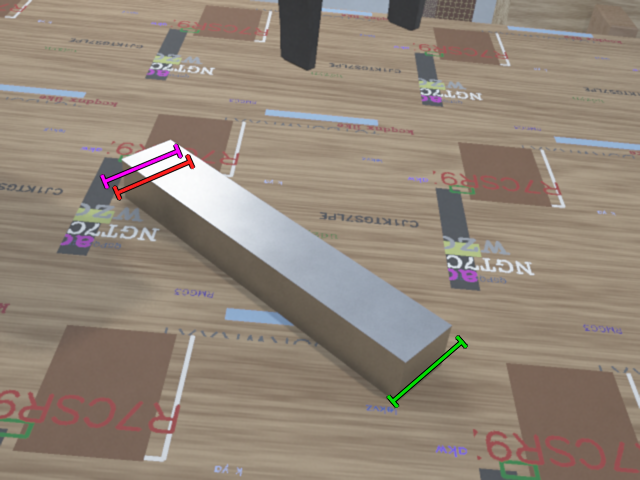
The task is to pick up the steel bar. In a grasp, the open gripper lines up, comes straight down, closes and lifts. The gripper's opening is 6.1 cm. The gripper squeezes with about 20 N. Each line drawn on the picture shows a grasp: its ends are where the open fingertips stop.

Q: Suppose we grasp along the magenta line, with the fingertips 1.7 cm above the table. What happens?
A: It swings in the fingers, since they grip too far from its center of mass.
